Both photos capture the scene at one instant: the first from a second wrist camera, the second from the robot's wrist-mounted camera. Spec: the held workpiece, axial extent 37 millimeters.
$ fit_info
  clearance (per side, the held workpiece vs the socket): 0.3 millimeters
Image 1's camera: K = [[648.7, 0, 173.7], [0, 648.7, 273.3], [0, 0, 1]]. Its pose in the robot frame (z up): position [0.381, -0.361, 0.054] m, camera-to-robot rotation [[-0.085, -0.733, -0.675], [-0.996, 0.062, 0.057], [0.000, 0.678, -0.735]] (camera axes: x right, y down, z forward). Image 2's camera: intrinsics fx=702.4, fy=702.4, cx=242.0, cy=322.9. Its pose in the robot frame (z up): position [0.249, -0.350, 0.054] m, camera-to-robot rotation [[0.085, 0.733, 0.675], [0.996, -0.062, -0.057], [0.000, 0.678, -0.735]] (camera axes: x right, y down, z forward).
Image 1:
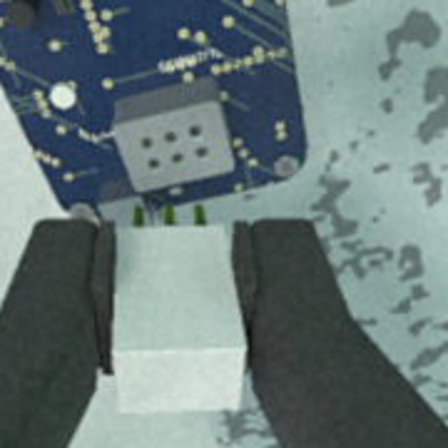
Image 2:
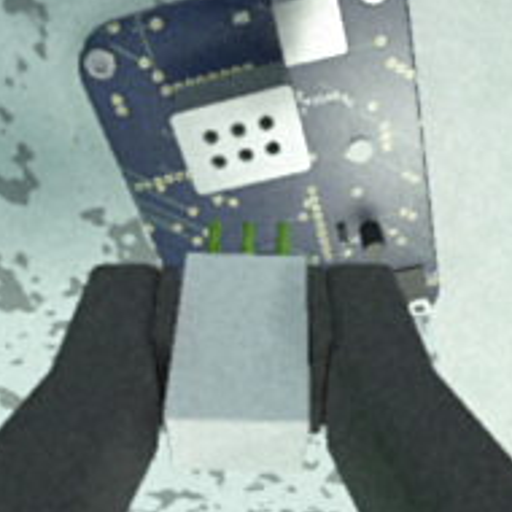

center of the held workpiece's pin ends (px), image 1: (168, 222)
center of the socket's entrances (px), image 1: (174, 148)
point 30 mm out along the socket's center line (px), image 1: (174, 243)
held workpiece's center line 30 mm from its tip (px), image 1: (176, 343)
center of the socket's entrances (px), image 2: (242, 143)
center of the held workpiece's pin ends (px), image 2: (248, 238)
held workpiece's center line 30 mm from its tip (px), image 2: (239, 397)
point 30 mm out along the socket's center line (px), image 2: (241, 242)
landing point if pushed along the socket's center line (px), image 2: (247, 152)
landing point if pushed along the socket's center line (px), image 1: (169, 141)
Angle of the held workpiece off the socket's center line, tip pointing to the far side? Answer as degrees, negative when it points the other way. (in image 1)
5
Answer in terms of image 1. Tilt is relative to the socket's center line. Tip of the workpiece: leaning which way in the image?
Left
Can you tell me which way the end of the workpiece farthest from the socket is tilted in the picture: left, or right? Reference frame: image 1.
Right
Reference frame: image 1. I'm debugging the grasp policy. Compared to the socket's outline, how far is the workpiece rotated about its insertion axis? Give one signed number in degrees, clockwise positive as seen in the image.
15°
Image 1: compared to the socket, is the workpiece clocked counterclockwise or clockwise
clockwise
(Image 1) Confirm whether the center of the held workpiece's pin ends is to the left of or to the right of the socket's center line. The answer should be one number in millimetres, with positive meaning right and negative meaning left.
-1.0
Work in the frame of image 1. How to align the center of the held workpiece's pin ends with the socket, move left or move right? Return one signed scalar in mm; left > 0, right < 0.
-1.0
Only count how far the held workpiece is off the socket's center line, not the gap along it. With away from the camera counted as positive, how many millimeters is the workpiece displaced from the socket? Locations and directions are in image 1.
-1.8 mm
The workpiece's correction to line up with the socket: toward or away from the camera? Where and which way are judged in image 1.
Away
